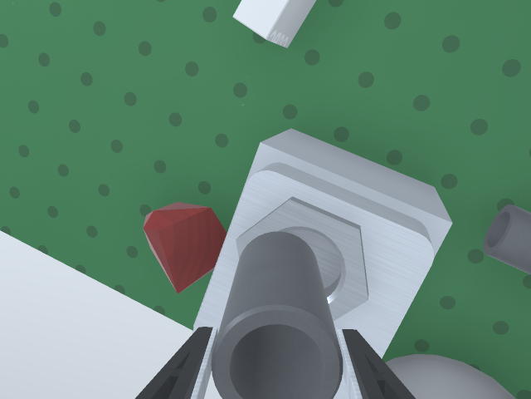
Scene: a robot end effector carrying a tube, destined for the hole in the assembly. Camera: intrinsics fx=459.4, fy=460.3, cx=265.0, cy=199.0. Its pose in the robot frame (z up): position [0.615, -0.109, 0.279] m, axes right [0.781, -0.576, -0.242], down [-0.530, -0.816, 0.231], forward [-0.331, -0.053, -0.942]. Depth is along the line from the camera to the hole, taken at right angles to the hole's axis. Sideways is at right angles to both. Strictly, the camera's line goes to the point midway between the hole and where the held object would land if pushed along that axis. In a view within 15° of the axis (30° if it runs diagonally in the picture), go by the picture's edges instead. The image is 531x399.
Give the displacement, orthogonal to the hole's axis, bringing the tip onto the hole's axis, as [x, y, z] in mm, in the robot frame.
[0.5, -8.6, 0.0]
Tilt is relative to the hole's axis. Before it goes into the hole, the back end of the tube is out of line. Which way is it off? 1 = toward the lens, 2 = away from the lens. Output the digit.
1
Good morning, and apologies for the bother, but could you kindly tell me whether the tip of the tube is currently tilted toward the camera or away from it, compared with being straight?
Away
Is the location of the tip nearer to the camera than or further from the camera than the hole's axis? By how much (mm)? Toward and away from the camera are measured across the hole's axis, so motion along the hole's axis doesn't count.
Nearer, 4 mm
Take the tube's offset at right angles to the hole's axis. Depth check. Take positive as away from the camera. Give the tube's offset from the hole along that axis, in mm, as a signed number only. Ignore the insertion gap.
-4
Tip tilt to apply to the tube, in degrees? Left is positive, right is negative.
-10°
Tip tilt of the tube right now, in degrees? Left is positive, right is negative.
+10°
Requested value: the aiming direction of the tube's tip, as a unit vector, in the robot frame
[-0.21, 0.07, -0.97]
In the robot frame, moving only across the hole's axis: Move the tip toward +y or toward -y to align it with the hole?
-y
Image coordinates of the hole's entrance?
[300, 269]
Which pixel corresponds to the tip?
[277, 270]
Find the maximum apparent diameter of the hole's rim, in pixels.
81 px
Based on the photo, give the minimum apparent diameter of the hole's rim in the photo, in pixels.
73 px
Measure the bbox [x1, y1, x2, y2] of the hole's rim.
[261, 231, 340, 306]
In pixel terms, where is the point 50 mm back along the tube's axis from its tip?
[277, 330]
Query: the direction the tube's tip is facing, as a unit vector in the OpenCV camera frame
[0.03, -0.17, 0.98]
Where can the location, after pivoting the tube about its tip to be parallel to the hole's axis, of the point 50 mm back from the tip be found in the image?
[238, 339]
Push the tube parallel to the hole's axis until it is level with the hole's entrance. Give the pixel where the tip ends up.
[287, 253]
